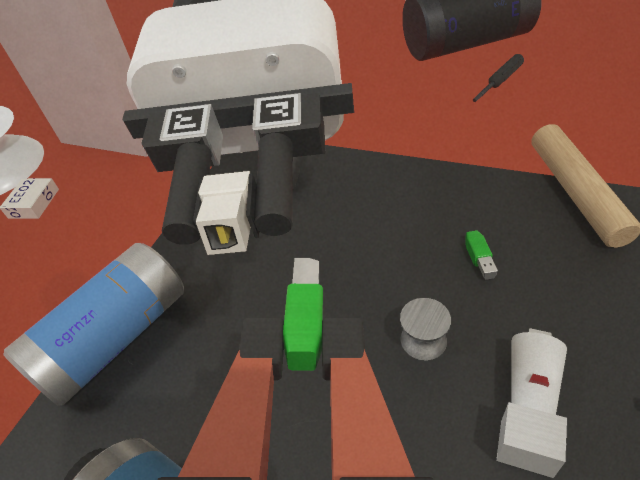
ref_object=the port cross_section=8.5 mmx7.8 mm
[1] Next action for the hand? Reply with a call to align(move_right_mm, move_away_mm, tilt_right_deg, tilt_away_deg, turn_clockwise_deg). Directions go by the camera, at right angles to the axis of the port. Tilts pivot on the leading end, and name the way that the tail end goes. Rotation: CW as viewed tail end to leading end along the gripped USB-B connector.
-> align(-26.8, -2.8, 1, -1, -7)
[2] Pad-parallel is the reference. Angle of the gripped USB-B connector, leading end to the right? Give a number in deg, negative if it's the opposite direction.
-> +1
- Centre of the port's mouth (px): (221, 236)
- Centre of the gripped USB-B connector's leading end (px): (307, 267)
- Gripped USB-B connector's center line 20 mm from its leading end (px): (304, 317)
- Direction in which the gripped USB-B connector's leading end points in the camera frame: [0.02, -0.64, 0.77]
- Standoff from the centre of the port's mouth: 5.4 mm
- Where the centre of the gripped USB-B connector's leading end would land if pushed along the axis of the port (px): (307, 255)
